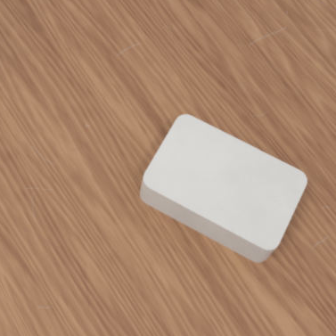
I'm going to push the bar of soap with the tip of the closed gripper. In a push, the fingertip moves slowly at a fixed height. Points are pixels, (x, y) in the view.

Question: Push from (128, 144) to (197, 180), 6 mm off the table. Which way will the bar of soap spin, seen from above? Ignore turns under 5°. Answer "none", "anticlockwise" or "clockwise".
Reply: none
